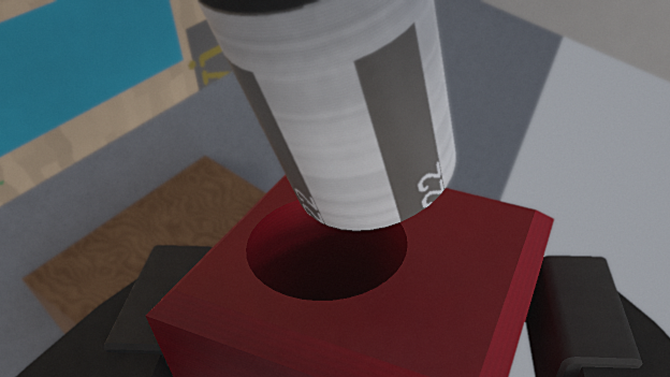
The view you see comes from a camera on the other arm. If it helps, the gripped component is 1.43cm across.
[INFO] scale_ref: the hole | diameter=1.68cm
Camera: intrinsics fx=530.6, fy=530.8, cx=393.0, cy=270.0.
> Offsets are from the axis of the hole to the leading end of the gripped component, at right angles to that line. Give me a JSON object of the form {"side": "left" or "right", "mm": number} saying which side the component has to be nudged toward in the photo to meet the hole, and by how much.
{"side": "left", "mm": 5}
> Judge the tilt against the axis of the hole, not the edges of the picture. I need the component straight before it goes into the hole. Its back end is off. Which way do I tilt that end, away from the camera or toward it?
Away from the camera.
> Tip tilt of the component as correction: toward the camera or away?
As correction, the tip should be tilted 10° toward the camera.
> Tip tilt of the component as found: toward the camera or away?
As found, the tip is tilted 10° away from the camera.
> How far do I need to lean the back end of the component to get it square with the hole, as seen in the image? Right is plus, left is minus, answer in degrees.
14°
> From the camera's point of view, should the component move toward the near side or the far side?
Toward the far side.
